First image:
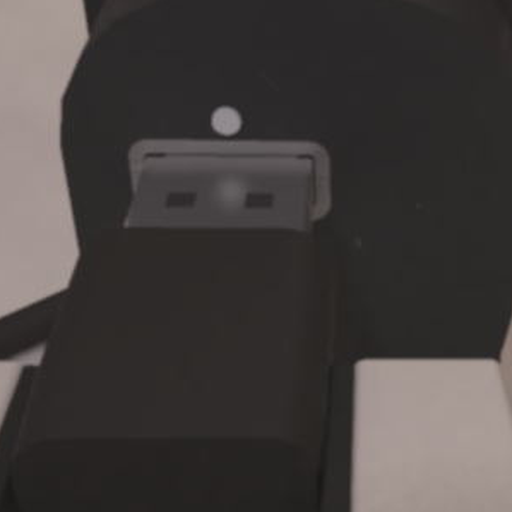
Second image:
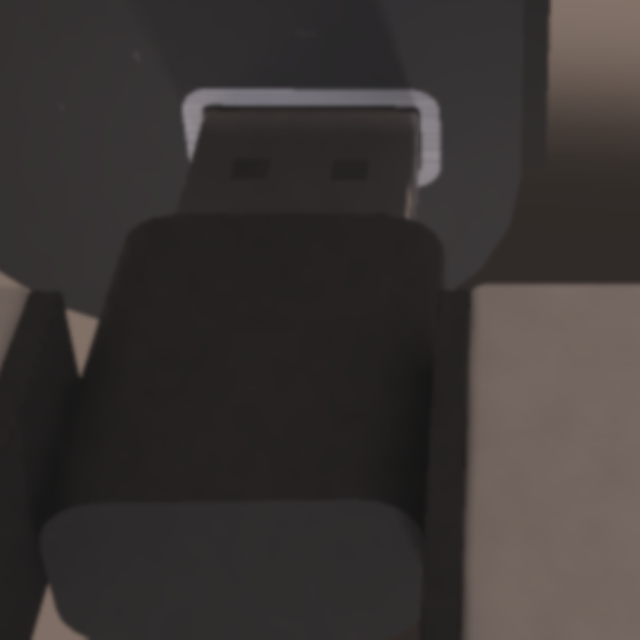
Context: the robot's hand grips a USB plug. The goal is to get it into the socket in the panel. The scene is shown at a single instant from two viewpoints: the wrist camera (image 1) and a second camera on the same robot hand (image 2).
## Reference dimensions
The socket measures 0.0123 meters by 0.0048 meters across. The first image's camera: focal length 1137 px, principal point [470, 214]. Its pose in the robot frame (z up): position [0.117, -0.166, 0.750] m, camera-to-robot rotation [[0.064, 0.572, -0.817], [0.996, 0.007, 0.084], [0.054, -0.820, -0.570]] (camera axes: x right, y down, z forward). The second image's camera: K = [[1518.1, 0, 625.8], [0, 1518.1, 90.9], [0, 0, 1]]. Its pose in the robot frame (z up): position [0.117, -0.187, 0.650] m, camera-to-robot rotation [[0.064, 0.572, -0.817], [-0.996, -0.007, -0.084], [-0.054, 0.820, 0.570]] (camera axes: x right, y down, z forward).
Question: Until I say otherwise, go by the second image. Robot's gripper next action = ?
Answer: It's lined up and straight, so guide it straight in.

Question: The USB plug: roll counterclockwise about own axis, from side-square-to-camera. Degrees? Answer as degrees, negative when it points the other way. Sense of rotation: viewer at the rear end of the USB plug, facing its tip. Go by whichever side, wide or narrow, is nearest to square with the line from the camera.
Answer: +11.3
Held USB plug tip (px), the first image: [231, 181]
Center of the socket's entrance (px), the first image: [231, 180]
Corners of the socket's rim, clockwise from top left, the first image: [143, 152], [314, 154], [316, 208], [150, 206]
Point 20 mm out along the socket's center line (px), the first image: [195, 365]
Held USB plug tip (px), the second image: [313, 140]
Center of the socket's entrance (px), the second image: [314, 138]
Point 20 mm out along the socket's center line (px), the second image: [270, 392]
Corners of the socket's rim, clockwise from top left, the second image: [201, 103], [420, 105], [422, 171], [209, 170]
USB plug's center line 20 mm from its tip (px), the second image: [269, 395]
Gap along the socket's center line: 0.2 mm
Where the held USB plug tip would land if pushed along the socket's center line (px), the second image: [314, 138]
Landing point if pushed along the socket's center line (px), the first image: [231, 180]
